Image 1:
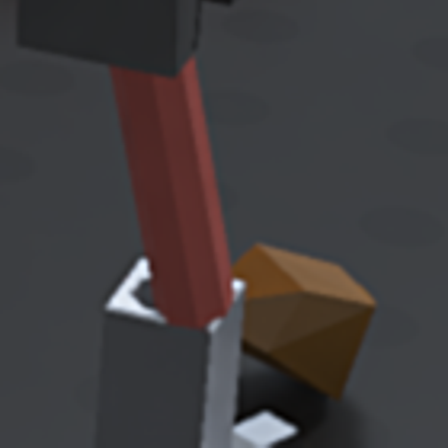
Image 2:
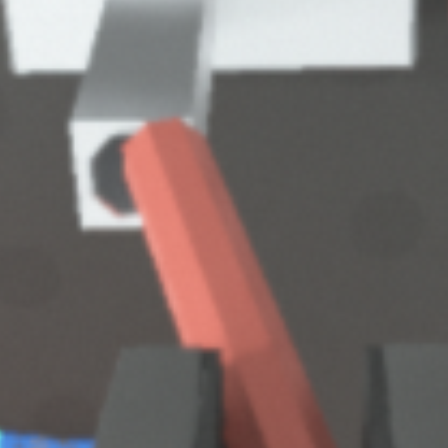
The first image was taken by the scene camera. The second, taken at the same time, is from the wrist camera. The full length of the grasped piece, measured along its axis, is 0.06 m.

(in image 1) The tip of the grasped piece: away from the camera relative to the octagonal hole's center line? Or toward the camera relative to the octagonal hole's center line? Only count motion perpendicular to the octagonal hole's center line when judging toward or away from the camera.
toward
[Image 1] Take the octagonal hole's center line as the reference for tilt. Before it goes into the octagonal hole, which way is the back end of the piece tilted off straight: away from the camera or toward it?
The back end is tilted 13° toward the camera.
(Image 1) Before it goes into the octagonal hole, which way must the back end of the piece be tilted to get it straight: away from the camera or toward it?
The back end must be tilted 13° away from the camera.
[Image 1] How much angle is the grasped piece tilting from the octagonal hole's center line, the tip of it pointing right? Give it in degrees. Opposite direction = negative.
11
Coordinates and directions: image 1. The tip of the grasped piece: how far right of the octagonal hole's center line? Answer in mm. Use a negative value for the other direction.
2.4
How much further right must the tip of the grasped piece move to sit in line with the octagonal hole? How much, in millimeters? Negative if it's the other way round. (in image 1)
-2.4
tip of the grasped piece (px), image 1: (195, 301)
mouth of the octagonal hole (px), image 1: (175, 293)
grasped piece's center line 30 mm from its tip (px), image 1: (158, 101)
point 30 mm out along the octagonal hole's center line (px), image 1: (193, 63)
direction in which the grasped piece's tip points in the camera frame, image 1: [0.17, 0.84, 0.52]
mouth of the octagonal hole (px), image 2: (134, 177)
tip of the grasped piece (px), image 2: (164, 154)
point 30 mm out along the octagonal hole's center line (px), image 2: (107, 328)
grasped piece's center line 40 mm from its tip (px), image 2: (259, 403)
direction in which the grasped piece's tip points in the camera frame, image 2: [-0.26, -0.65, 0.71]
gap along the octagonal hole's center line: 1.6 mm
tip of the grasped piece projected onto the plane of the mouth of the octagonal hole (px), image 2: (165, 148)
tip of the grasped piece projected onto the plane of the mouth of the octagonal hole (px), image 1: (194, 313)
